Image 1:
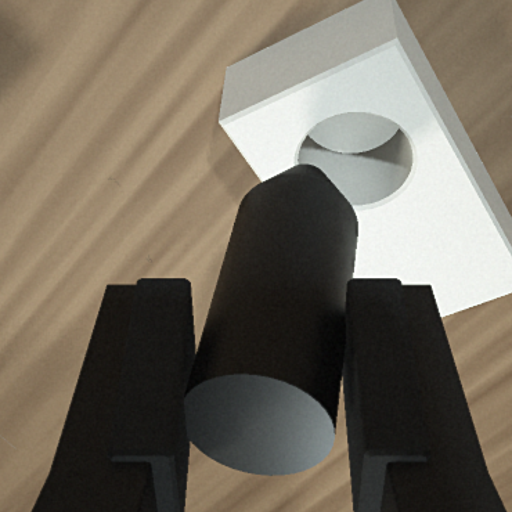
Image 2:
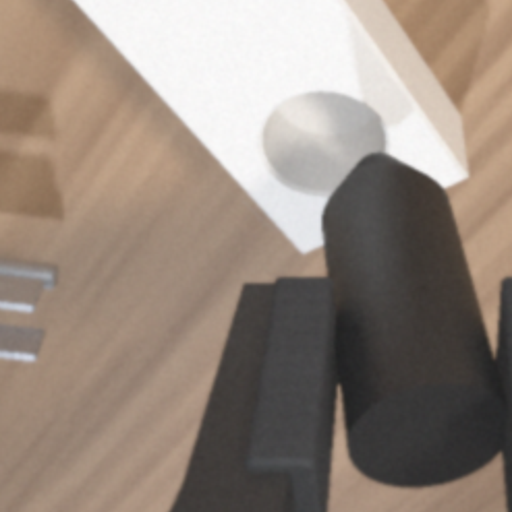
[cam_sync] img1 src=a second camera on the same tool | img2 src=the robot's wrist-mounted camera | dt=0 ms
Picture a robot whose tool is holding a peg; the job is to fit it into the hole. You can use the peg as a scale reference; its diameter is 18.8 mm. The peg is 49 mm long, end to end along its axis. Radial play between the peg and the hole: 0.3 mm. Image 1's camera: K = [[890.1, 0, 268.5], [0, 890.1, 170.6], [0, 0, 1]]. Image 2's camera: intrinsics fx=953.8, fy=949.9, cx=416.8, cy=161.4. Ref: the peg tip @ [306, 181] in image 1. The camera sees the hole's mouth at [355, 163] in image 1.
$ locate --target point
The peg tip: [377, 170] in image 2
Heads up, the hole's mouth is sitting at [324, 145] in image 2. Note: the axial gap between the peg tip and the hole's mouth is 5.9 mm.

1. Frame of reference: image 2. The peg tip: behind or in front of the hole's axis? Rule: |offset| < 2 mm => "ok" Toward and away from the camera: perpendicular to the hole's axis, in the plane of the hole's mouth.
ok
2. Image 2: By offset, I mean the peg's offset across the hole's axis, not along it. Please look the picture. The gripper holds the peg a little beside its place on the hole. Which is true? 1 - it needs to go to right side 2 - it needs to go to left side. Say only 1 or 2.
2
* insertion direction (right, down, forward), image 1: [0.04, -0.60, 0.80]
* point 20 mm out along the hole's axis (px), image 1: [360, 242]
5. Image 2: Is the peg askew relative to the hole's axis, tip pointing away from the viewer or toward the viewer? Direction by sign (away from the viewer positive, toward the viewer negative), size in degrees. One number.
0
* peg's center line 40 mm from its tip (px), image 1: [268, 368]
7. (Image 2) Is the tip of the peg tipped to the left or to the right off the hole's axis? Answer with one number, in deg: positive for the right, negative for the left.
-7
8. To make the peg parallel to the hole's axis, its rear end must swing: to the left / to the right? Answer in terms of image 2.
left
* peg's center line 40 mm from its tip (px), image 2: [417, 374]
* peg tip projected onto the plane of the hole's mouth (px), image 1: [306, 159]
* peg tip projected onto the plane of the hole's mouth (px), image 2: [377, 147]
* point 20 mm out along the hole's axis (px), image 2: [318, 230]
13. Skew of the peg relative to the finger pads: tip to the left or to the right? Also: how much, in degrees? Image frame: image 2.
left, 9 degrees
